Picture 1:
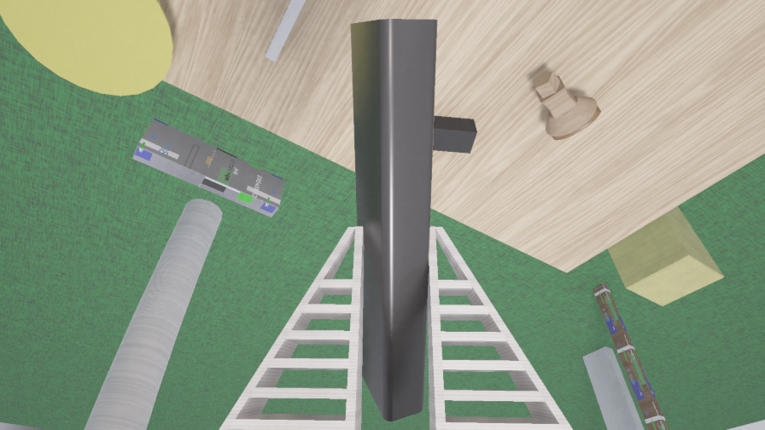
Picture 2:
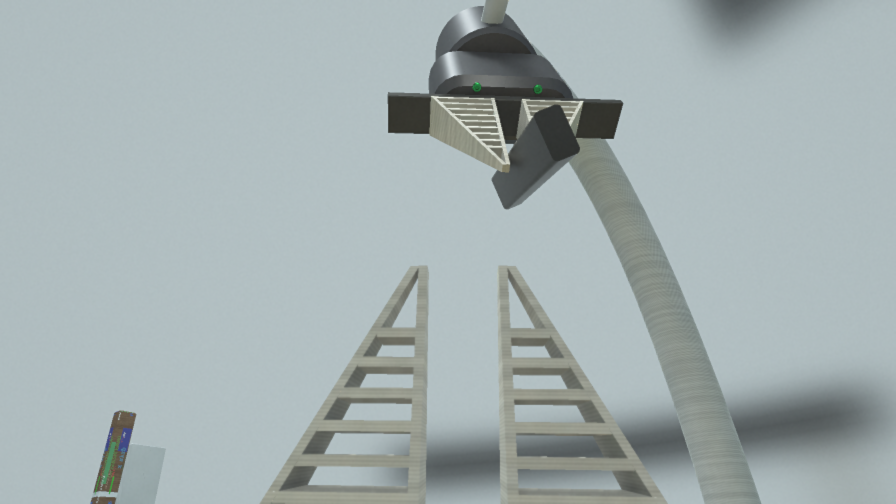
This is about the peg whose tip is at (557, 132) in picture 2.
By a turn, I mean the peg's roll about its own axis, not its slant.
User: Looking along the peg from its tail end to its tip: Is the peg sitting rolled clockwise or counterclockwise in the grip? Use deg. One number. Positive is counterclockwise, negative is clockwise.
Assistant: -23.2
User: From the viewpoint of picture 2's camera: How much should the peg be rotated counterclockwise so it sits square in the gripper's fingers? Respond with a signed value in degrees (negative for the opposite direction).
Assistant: -23.2
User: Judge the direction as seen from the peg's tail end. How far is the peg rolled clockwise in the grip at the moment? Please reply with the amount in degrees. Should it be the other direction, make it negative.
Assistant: 23.2
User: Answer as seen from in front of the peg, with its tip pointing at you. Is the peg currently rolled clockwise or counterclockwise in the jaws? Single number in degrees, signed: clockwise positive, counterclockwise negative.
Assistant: -23.2
